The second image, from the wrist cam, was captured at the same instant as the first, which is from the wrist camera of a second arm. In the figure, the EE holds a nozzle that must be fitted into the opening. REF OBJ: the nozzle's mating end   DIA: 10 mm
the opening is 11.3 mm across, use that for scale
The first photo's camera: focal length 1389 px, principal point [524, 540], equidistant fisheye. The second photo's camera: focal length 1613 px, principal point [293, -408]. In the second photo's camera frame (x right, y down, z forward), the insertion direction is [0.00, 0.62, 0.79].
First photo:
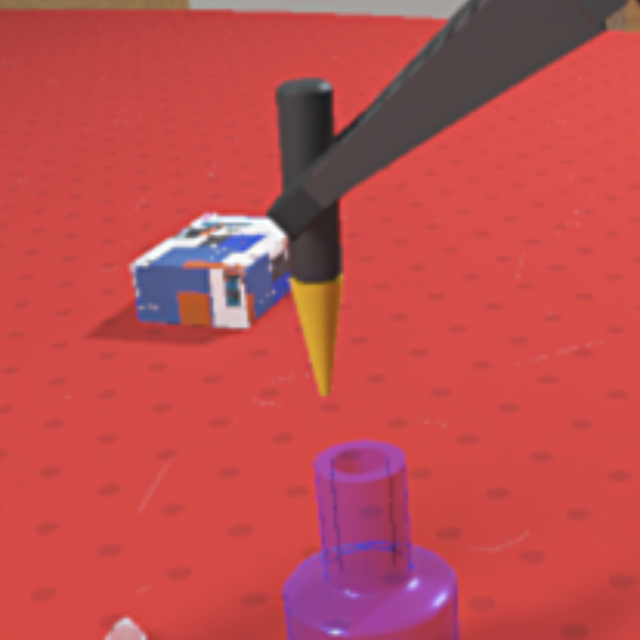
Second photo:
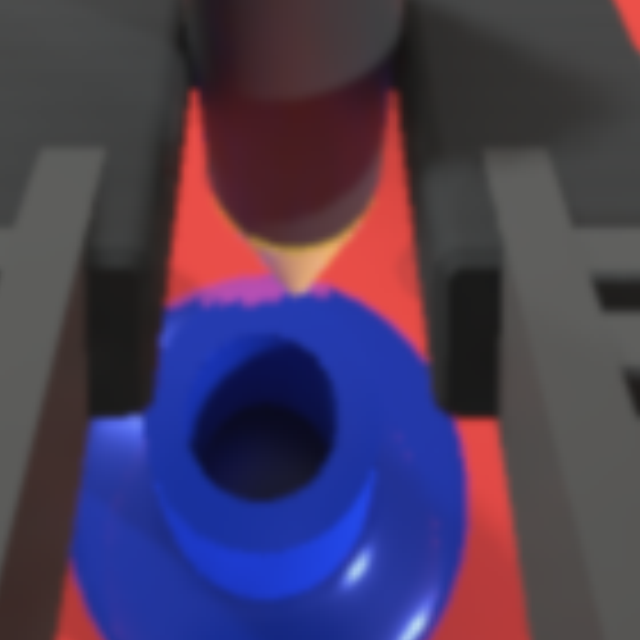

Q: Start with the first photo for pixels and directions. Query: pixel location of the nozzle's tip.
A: [325, 393]
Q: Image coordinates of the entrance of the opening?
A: [359, 460]
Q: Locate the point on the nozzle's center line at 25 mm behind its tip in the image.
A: [316, 269]
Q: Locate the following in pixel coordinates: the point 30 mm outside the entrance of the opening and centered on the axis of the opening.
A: [349, 314]
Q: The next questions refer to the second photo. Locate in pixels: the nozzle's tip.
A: [295, 278]
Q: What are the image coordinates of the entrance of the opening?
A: [262, 415]
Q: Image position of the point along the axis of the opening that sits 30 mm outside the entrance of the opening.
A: [254, 304]
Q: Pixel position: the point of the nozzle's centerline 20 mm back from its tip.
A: [294, 183]
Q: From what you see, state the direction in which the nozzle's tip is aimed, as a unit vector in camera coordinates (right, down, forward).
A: [0.00, 0.62, 0.79]
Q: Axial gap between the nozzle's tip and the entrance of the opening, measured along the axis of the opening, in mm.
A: 12.9 mm
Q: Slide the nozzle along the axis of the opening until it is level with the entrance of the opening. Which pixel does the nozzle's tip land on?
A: [295, 327]
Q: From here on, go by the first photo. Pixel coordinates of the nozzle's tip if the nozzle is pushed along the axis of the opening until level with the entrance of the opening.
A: [330, 455]
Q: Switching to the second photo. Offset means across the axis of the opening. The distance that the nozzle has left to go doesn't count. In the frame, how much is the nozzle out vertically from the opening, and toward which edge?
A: 6.1 mm, toward the top edge
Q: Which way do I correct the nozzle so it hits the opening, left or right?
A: left
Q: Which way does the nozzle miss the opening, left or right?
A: right
